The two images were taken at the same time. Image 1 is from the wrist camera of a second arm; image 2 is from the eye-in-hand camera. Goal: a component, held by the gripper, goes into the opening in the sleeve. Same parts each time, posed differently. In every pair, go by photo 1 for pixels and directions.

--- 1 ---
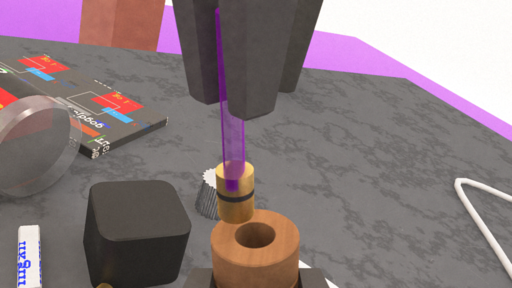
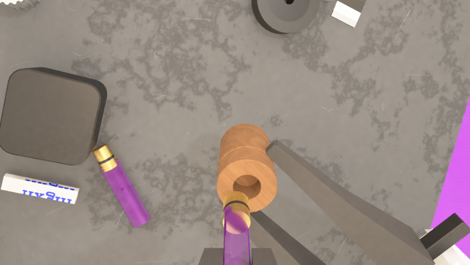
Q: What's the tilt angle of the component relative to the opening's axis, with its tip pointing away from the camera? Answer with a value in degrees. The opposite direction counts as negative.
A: 1

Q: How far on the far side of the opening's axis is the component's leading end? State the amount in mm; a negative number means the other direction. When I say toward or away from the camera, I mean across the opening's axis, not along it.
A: 1.5

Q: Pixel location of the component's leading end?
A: [236, 213]

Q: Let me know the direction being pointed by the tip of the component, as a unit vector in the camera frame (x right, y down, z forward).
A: [0.01, 0.89, 0.46]

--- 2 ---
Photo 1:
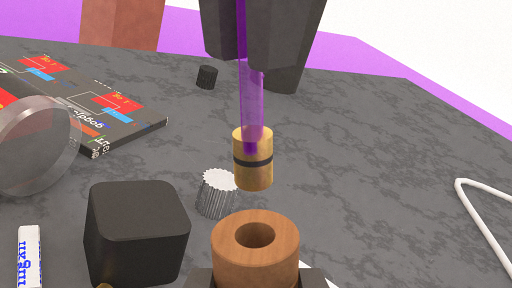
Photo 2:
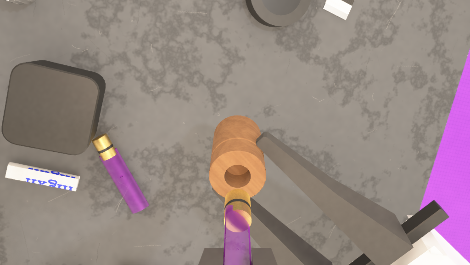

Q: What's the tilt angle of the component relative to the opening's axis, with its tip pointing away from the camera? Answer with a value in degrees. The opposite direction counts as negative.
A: 0

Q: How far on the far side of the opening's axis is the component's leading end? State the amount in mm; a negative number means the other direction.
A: 0.0

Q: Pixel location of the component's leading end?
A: [253, 181]

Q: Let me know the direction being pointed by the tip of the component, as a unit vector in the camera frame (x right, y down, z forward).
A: [0.02, 0.89, 0.45]
